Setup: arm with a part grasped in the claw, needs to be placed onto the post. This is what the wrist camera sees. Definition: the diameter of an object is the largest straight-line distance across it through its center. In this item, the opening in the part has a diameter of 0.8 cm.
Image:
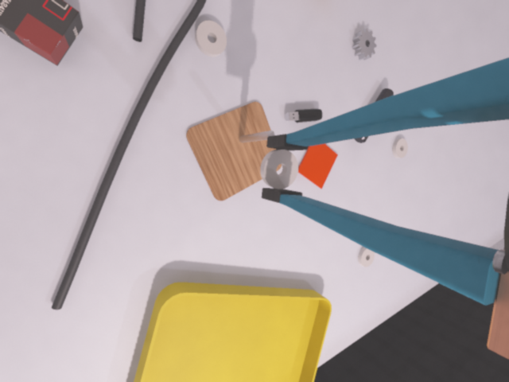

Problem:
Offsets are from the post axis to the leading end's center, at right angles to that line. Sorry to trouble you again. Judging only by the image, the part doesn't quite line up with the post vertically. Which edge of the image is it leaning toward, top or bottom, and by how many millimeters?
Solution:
Bottom, 24.0 mm
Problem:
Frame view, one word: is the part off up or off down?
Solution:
down
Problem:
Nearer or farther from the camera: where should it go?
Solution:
farther
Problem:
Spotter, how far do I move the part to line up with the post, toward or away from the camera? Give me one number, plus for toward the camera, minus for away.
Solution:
-10.0 mm
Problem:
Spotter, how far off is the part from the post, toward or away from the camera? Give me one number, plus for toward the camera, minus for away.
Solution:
+10.0 mm
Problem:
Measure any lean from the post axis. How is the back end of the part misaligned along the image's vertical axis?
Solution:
Tilted down
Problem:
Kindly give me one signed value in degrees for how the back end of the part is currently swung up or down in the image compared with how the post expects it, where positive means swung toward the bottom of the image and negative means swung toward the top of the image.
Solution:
+5.1°
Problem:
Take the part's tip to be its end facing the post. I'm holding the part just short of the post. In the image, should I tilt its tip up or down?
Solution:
Down
